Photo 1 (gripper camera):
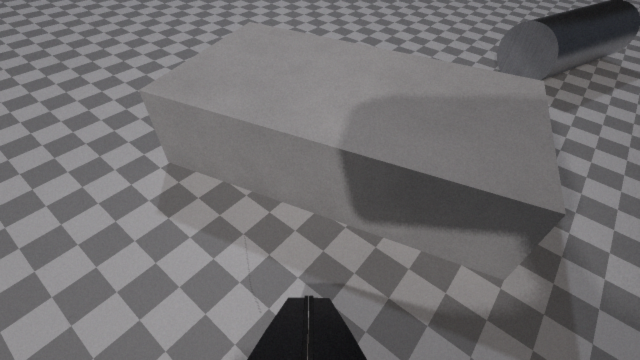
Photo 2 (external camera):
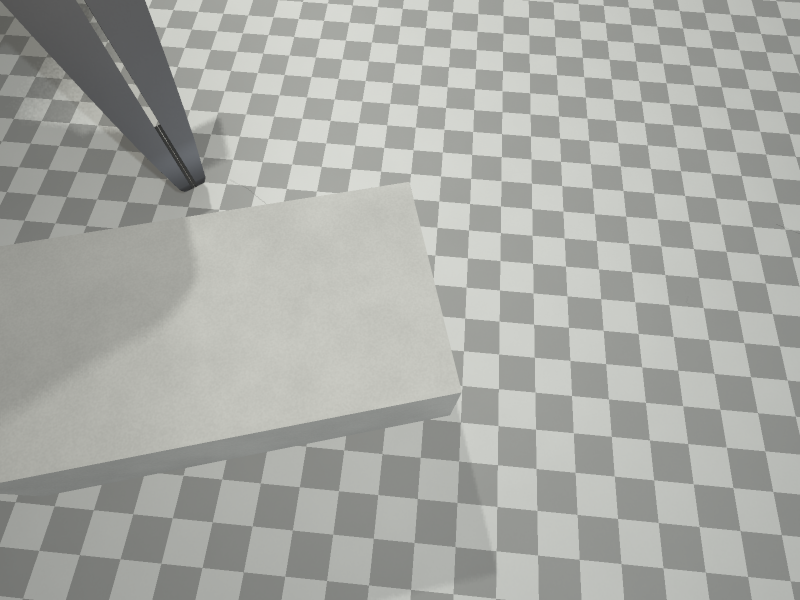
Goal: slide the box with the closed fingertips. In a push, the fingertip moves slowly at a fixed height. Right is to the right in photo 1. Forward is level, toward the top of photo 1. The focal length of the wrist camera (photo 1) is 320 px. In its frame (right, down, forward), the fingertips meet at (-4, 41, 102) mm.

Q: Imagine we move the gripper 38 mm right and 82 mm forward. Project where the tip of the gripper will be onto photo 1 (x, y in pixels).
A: (387, 145)

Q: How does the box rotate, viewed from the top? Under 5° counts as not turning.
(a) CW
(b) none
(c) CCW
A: c

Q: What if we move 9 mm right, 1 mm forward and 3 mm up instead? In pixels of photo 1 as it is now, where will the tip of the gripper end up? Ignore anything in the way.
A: (338, 302)

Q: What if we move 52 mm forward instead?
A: (311, 188)
